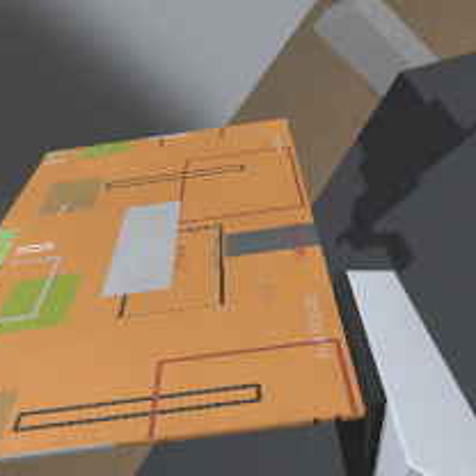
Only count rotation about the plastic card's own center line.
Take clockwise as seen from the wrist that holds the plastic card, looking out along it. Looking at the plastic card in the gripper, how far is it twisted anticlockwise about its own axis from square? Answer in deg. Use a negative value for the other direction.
9
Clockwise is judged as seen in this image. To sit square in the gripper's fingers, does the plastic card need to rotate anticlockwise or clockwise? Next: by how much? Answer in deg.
9° clockwise
